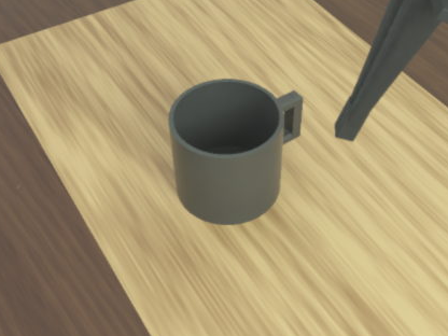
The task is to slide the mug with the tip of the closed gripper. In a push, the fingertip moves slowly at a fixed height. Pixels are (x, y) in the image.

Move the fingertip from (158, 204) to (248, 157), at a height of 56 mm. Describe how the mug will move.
It slides, and turns counterclockwise by about 35° (seen from above).
